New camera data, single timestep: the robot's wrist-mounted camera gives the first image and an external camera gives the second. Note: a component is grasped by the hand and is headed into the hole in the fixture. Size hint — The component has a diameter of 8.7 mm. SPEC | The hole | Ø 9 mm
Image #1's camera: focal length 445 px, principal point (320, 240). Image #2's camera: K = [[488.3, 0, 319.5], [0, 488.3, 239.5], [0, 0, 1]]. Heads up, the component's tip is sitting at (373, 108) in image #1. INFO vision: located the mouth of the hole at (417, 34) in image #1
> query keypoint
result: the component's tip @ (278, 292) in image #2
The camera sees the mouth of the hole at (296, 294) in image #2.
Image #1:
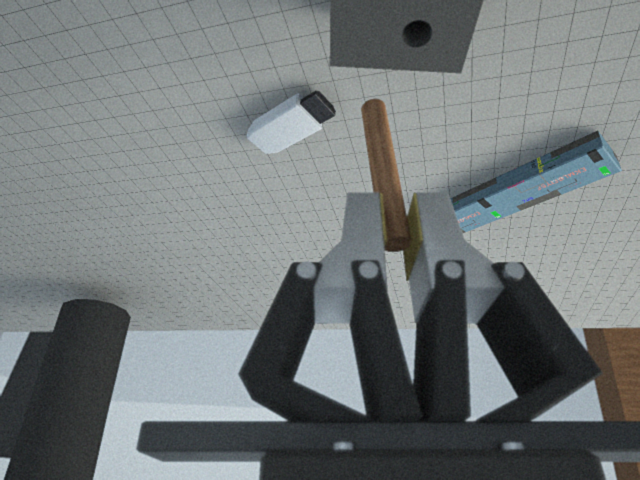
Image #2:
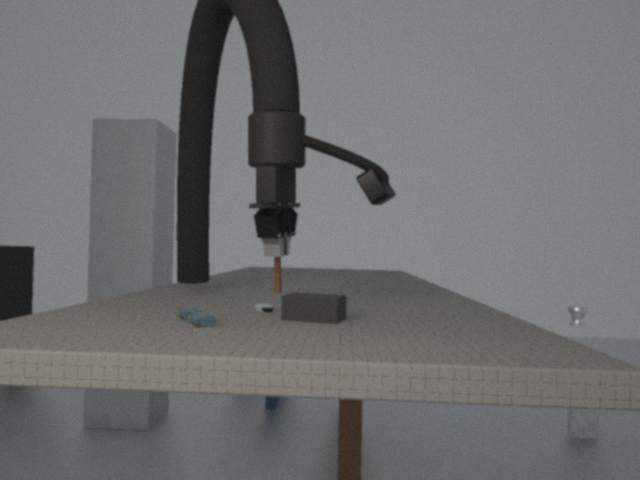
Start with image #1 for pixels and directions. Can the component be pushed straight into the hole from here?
No. Swing the component's tail end 9 degrees to the left, pivoting on its leading end. Move the component 13.8 mm to the right and 27.3 mm nearer to the camera. Then push it straight in.
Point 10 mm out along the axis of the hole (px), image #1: (417, 54)
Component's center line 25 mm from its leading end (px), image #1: (382, 160)
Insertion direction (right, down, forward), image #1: [0.10, -0.84, 0.53]
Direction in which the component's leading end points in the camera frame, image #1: [-0.05, -0.84, 0.54]
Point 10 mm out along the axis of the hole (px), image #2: (296, 286)
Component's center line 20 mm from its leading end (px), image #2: (277, 276)
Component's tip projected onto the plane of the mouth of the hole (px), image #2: (278, 292)
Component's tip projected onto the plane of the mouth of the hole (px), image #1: (373, 106)
